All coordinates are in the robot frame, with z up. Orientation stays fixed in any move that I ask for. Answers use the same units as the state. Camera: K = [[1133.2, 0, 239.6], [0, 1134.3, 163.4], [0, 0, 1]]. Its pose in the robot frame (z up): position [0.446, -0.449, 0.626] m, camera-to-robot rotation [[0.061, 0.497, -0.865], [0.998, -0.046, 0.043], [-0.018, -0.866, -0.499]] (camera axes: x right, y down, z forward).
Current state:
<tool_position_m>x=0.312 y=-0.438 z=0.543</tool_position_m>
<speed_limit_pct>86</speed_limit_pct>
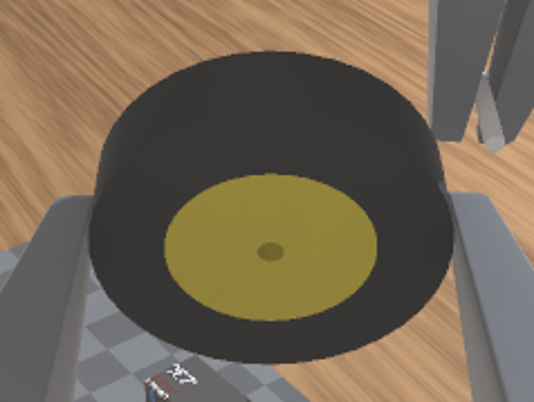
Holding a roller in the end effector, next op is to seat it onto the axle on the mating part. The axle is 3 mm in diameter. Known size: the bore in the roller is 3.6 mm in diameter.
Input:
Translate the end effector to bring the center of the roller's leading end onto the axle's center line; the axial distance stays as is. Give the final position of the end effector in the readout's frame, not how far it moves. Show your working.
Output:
Now at x=0.312 y=-0.438 z=0.543
Move by x=0.002 y=0.034 z=-0.002
x: 0.312 + 0.002 = 0.314
y: -0.438 + 0.034 = -0.404
z: 0.543 - 0.002 = 0.541
Final answer: x=0.314 y=-0.404 z=0.541
